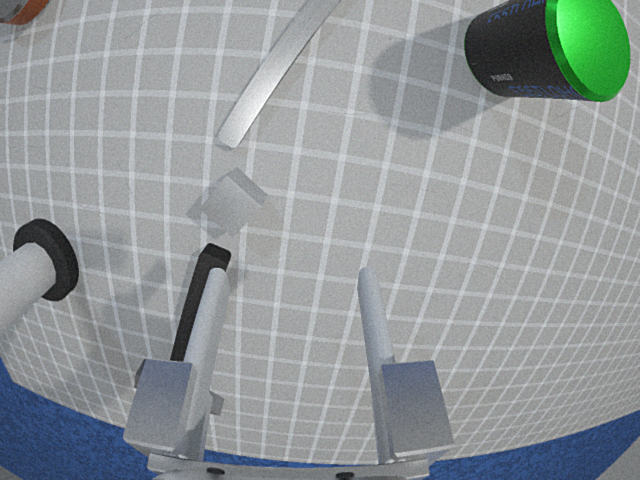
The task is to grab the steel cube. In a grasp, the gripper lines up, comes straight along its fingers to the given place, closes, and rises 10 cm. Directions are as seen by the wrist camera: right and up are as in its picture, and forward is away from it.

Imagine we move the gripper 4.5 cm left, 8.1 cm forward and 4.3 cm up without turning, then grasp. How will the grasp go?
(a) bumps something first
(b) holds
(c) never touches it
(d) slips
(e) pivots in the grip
b

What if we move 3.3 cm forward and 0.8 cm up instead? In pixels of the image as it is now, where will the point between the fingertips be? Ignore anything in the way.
(297, 259)

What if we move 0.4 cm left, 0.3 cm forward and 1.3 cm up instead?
(284, 253)
